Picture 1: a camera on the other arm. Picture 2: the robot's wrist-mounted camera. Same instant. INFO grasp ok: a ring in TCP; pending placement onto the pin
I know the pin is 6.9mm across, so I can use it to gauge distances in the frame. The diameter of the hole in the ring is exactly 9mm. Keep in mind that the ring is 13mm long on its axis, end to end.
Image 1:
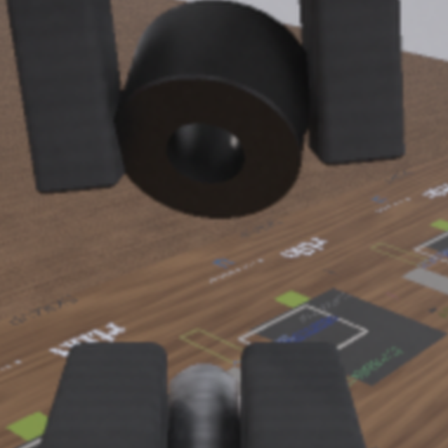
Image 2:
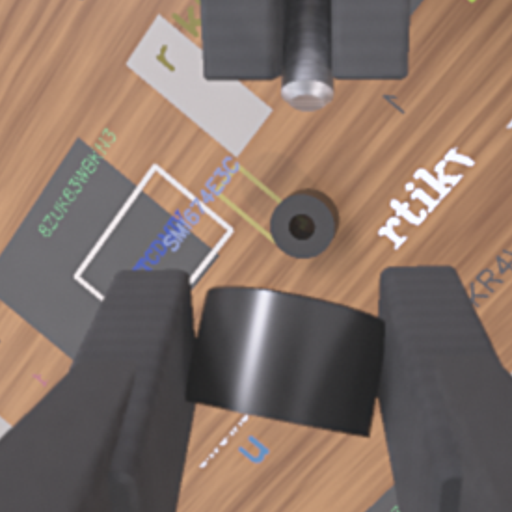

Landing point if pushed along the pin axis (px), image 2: [306, 100]
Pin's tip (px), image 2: [306, 103]
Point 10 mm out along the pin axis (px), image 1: [204, 289]
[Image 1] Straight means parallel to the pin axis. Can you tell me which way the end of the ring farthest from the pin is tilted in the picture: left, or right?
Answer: Right
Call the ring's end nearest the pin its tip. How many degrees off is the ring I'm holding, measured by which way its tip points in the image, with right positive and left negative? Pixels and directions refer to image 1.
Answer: -9°
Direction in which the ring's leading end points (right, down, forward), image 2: [0.19, -0.96, 0.19]
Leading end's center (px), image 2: [297, 308]
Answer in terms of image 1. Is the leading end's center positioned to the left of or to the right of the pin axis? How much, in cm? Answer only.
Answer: 0.0 cm
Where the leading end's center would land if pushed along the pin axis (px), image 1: [204, 371]
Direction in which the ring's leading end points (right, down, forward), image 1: [-0.16, 0.82, -0.55]
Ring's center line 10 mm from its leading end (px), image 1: [218, 95]
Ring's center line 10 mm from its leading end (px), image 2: [280, 393]
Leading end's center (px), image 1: [205, 154]
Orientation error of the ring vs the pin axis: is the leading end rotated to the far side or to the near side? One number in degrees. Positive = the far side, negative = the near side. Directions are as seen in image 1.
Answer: -5
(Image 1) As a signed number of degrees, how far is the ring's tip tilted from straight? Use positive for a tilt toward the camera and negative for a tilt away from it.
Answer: +5°
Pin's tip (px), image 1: [204, 374]
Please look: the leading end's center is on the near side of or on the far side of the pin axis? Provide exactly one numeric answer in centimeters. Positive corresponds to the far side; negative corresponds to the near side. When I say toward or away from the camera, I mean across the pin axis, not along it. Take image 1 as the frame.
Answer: -0.1
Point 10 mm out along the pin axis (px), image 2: [303, 173]
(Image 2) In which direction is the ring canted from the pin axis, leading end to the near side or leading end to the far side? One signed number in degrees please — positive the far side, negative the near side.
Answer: -6
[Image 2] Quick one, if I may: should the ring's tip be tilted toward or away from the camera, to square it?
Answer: Away
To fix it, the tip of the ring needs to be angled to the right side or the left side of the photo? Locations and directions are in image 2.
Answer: It needs to be angled to the left side.
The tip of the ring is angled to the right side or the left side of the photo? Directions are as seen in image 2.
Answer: It is angled to the right side.
